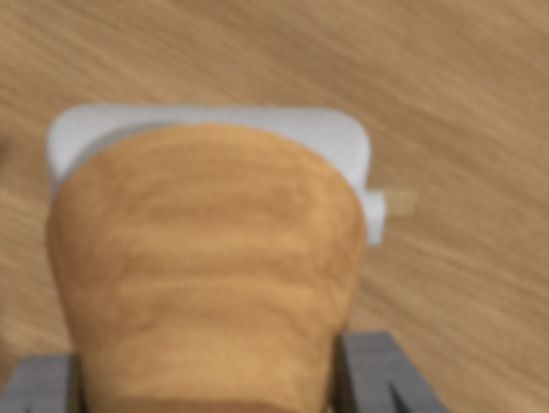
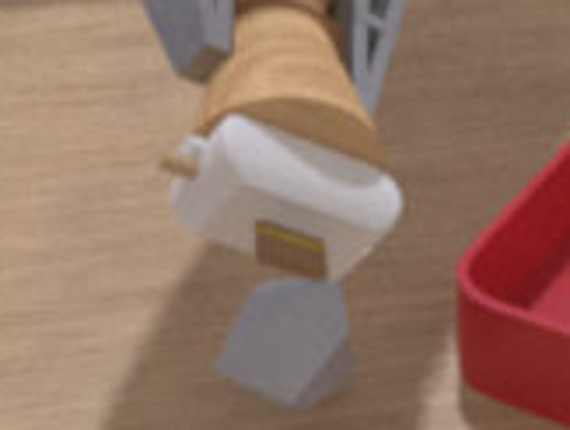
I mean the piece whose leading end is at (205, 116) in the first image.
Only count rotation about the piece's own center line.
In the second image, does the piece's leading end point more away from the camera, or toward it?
toward

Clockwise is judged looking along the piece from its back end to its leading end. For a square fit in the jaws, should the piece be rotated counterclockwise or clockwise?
counterclockwise

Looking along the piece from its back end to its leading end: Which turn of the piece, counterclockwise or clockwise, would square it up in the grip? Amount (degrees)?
counterclockwise, 4.1°
